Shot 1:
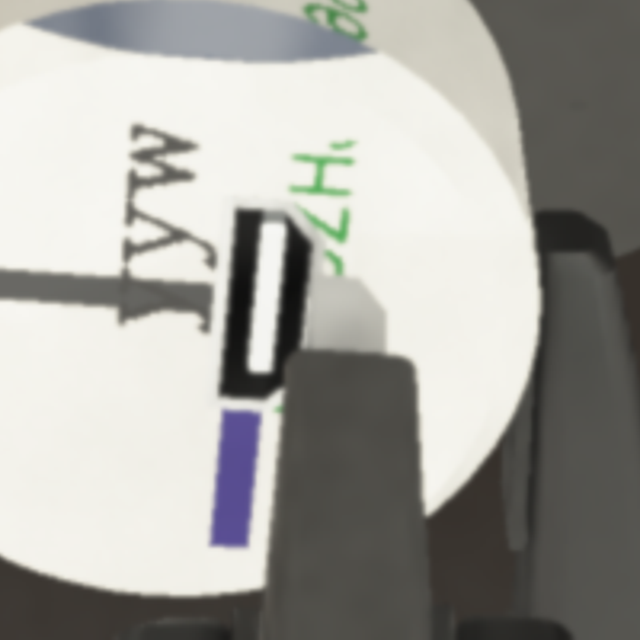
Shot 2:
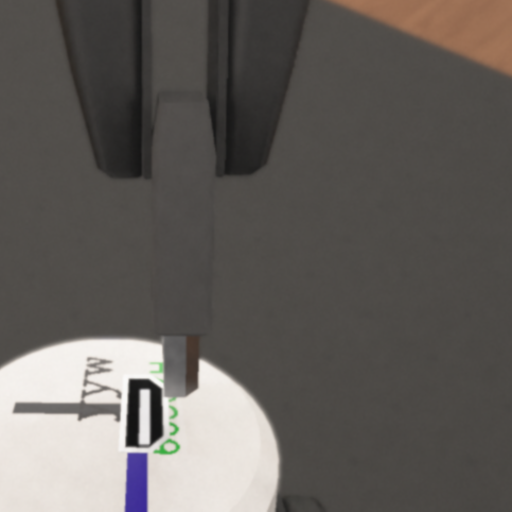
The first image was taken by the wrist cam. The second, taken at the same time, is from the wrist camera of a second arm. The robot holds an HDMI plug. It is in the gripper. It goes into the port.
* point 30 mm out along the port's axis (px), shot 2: [143, 211]
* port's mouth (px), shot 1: [266, 306]
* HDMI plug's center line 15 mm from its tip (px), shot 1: [339, 547]
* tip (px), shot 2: [179, 370]
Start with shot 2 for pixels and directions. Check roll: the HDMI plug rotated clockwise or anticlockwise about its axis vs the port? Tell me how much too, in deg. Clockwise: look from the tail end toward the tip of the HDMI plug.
0°
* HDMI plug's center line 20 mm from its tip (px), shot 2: [180, 229]
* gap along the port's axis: 6.6 mm
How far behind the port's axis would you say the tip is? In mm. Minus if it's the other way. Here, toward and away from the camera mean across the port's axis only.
0.5
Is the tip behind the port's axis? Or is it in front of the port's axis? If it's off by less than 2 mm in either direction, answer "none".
none
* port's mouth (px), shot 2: [144, 410]
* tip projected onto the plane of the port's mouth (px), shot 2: [178, 409]
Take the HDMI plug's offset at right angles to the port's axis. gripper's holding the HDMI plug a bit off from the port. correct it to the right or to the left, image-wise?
to the left
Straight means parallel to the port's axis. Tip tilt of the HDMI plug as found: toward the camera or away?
As found, the tip is tilted 6° toward the camera.
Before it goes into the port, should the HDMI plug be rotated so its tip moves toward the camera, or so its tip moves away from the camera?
It should be rotated so its tip moves away from the camera.
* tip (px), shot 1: [340, 377]
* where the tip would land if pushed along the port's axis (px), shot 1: [341, 307]
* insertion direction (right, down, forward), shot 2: [0.02, 0.93, 0.37]
